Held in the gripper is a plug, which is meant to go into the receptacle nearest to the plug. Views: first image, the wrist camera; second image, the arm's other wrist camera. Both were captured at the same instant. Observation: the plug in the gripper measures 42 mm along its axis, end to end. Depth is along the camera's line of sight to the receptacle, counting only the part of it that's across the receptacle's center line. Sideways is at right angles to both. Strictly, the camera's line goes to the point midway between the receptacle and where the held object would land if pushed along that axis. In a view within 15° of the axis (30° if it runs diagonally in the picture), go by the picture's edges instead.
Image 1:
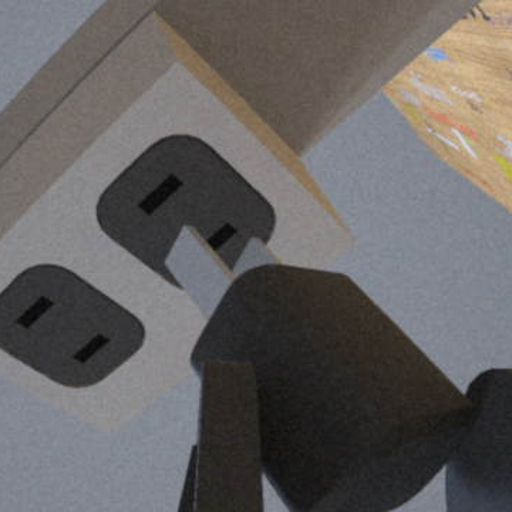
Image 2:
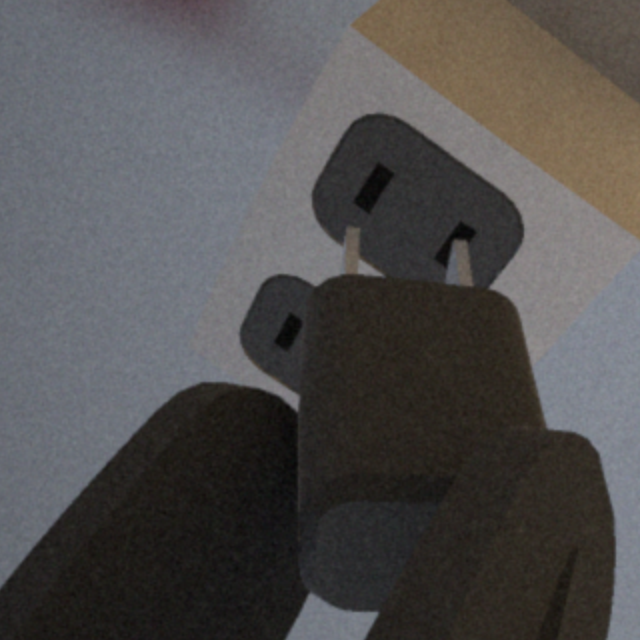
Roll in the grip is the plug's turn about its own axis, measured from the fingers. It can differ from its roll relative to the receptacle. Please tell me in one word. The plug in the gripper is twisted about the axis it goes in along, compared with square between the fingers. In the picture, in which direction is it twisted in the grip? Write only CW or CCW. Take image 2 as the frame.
CW

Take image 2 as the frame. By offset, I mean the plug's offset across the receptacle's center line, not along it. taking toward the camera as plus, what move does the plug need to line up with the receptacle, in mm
-1.7 mm

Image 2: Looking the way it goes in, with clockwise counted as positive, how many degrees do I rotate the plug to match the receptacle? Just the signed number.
+20

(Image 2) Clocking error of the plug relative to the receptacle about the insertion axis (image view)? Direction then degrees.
CCW 20 deg

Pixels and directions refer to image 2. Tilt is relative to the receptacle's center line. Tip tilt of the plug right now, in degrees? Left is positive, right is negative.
+18°

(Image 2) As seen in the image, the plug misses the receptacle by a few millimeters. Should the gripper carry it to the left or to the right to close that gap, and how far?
To the left, 1.1 mm

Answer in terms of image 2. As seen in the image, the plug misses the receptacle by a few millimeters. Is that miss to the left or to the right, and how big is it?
To the right, 1.1 mm

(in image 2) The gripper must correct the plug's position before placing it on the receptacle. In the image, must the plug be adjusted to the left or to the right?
To the left
